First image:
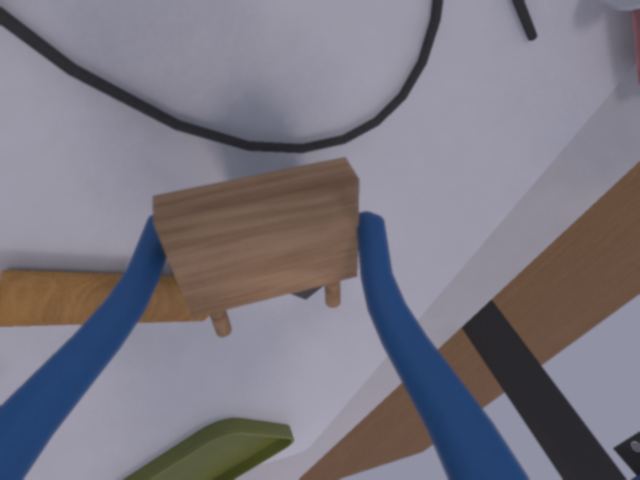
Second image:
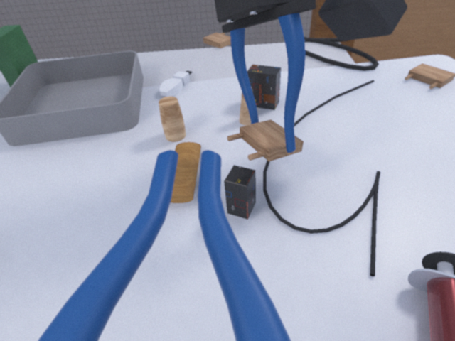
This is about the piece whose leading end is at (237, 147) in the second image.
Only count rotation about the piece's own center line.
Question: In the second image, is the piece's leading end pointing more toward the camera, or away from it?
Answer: toward
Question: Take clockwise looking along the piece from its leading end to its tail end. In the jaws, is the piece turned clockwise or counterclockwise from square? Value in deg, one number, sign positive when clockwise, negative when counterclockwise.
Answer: +16
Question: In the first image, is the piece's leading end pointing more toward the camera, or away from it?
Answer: away
